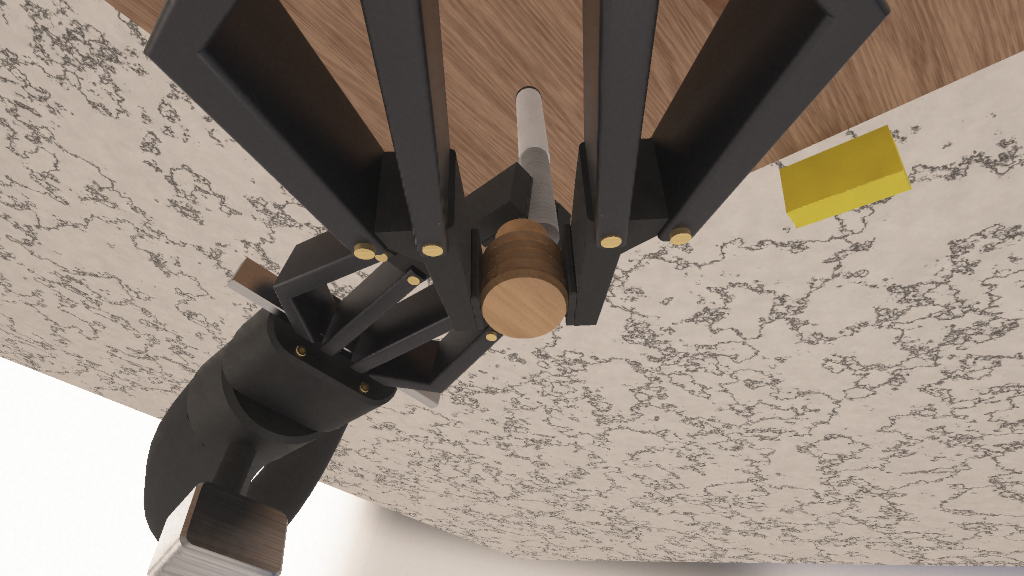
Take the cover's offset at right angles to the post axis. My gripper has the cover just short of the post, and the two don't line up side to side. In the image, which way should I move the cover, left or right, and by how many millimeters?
Right, 7 mm
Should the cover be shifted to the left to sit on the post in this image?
No
